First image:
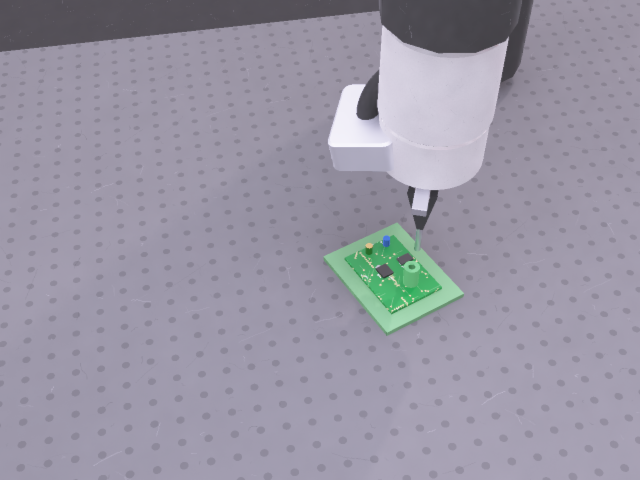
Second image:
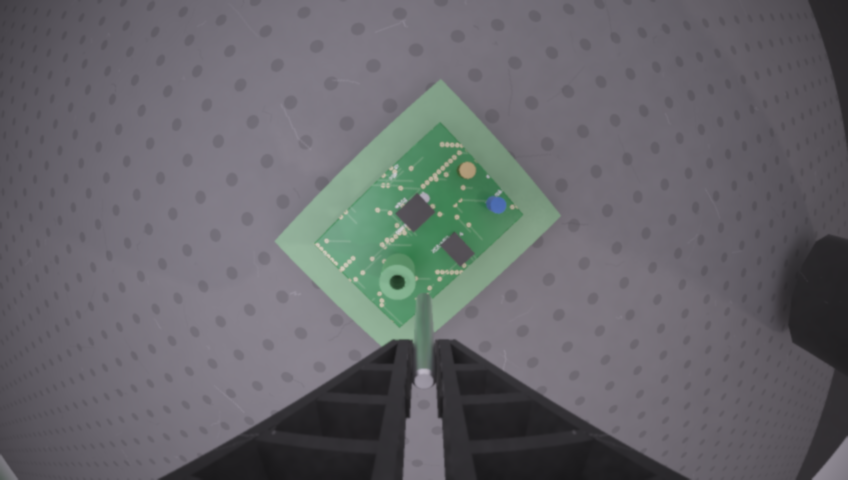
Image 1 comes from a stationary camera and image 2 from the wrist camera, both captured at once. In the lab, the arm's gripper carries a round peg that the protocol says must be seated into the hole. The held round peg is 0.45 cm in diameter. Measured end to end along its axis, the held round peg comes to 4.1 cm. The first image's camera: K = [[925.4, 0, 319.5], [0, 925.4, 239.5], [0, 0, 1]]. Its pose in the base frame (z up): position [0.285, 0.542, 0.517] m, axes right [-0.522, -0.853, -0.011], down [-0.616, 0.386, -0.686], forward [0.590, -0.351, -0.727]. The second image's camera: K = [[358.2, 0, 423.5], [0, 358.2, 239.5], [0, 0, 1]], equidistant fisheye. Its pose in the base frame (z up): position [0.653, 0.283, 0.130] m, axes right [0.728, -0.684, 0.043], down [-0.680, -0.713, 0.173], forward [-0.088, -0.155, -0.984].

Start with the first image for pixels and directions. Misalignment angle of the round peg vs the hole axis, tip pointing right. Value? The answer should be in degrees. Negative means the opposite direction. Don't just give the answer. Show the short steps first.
Tip at (417, 249)
20 mm back along its center line: (419, 230)
If it were straight, that would be at (419, 229)
The difference has a component of 0.6 px right
At about 1.45 px/mm, that's 0.6 / 1.45 = 0.4 mm
Its back end leans asin(0.4 / 20) = 1° that way, so its tip points left
Final answer: -1
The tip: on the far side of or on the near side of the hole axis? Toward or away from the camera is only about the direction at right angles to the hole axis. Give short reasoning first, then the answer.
The first image: tip at (417, 249), hole at (411, 266)
The second image: tip at (423, 299), hole at (397, 282)
Let g be the gap along the axis, d the offset away from the first image's camera, and s the offset to the right in the first image
s ≈ 2.5 mm
In the first image it looks 12.4 mm out along the axis: 0.67 g + 0.74 d = 12.4
In the second image it looks 8.0 mm across the axis (right is positive): 0.98 d + 0.18 s = 8.0
Solving: g = 10.0 mm, d = 7.7 mm
Final answer: far side
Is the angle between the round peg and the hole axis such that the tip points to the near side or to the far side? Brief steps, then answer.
If it were straight, the round peg would be seen about 43° from end-on
It's seen about 40° from end-on
Its back end leans 43 - 40 = 3° to the near side, so its tip points to the far side
Final answer: far side
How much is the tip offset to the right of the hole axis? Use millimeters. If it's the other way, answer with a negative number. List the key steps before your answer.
Tip at (417, 249), hole at (411, 266)
Gap along the axis ≈ 10.1 mm
Pushed straight in, it lands at (416, 259)
Its miss has a component of 3.6 px right
Scale that way ≈ 1.41 px/mm
Offset = 3.6 / 1.41 = 2.6 mm
Final answer: 2.6
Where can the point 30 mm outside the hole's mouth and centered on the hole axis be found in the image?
(414, 237)
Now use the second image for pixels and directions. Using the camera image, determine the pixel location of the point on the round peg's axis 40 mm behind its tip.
(423, 376)
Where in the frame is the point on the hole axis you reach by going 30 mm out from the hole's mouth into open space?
(393, 320)
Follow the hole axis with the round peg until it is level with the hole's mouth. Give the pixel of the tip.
(422, 288)
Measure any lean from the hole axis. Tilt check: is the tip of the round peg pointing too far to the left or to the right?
right
